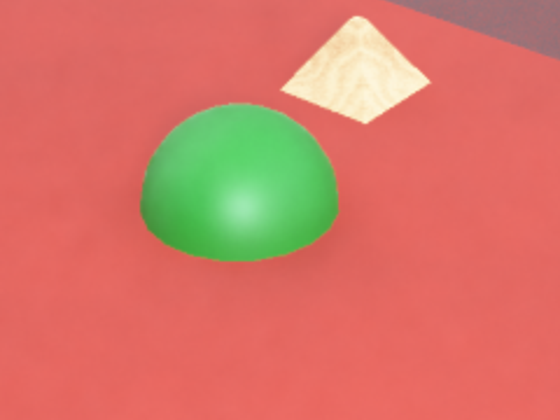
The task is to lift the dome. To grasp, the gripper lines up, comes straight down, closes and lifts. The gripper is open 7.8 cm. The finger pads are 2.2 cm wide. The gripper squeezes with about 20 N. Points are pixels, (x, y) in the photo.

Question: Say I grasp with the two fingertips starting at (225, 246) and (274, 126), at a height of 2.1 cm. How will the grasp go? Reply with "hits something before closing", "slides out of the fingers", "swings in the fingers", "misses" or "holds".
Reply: hits something before closing
